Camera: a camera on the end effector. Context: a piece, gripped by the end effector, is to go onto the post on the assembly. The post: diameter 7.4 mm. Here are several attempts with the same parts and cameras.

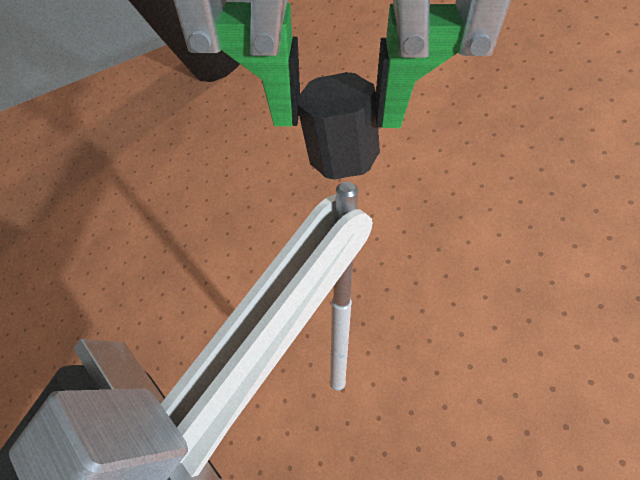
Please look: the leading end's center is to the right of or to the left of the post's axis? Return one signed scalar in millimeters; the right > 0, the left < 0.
-1

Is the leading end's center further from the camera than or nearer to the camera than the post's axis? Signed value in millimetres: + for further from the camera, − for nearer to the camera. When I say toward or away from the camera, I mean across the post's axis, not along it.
-1

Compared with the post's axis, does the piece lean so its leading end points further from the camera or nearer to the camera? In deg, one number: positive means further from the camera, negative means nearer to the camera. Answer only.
2

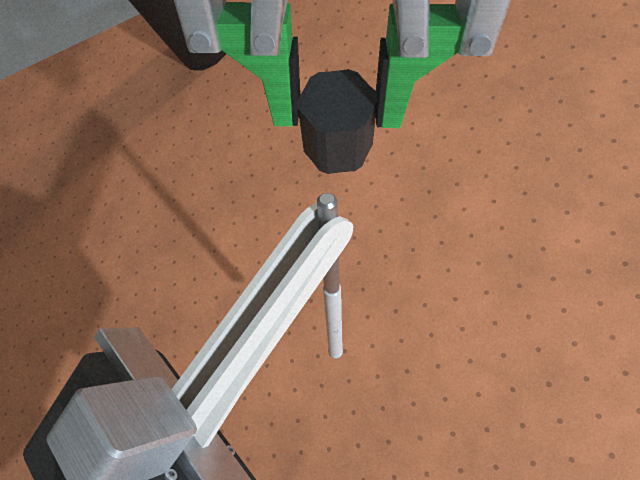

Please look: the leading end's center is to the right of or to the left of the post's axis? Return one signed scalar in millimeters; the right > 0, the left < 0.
4

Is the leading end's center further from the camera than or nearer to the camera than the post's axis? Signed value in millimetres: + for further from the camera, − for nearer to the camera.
0

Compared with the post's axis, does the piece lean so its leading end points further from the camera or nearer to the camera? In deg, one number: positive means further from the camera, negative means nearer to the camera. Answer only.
13

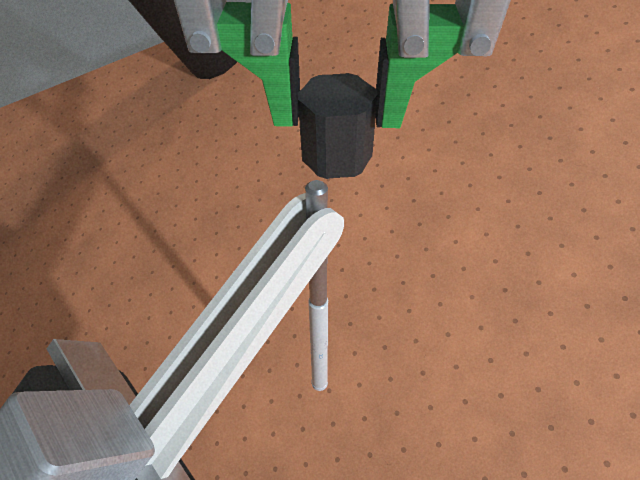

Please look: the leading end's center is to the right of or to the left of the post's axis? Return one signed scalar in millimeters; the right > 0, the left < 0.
6

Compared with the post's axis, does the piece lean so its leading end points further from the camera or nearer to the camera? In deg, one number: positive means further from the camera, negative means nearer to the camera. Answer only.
2

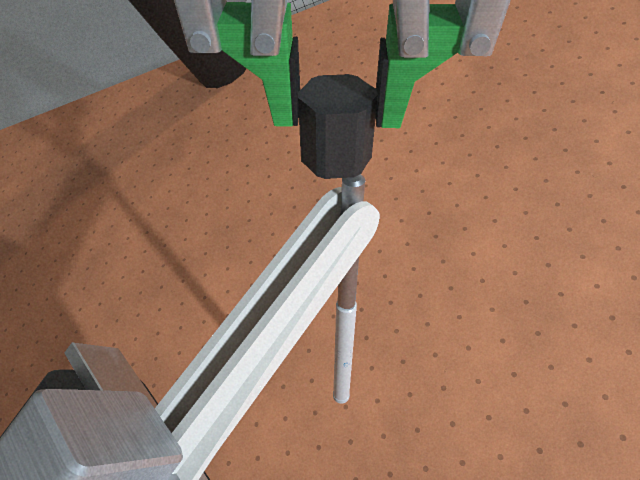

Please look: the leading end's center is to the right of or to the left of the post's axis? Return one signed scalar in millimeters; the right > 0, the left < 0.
-6

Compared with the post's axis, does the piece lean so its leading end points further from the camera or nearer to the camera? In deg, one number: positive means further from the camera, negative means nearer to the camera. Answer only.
3

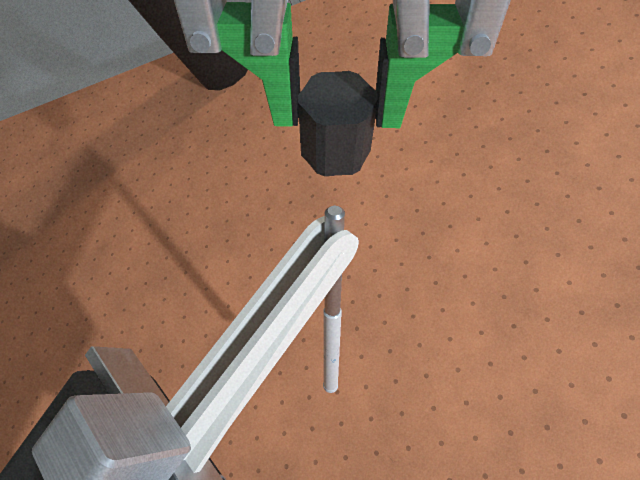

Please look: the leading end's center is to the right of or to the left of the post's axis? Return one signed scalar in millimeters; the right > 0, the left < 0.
0

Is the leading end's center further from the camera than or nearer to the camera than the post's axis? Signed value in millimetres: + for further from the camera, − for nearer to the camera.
-4

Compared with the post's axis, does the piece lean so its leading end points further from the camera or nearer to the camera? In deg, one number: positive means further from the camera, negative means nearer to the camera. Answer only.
12

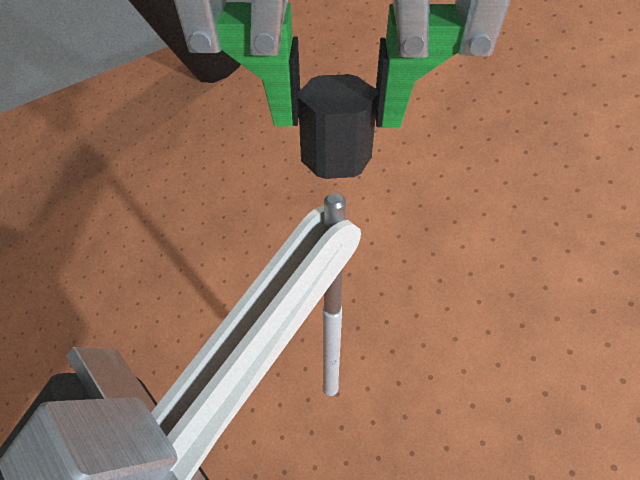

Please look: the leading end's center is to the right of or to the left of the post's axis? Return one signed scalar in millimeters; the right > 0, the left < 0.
0

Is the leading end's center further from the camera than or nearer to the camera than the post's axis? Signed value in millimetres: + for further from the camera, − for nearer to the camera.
0

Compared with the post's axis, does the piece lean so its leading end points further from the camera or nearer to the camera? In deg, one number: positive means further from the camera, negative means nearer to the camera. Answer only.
0

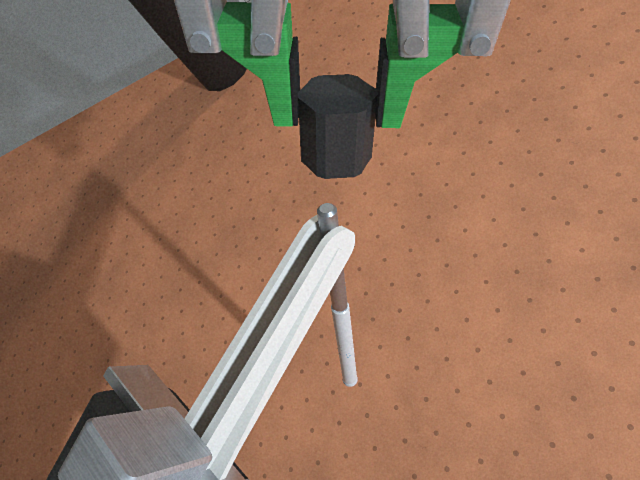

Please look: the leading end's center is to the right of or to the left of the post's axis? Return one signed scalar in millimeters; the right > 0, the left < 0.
5

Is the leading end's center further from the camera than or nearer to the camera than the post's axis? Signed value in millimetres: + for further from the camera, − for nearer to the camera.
-8

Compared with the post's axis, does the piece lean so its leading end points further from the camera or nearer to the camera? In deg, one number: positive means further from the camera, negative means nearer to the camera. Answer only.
-1
